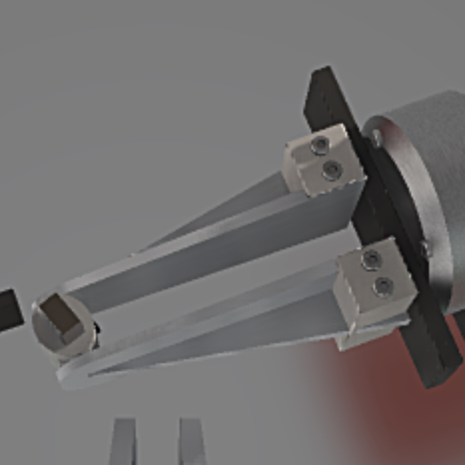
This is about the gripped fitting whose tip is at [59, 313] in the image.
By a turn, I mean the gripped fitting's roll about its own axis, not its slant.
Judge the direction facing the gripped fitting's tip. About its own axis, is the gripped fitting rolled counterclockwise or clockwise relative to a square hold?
Counterclockwise

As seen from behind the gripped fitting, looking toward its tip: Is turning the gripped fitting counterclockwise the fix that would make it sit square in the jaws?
Yes

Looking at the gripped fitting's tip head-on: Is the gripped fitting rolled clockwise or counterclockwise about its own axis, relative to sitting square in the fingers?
Counterclockwise

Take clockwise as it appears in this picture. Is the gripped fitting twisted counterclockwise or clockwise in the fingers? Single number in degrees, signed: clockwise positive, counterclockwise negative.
-19
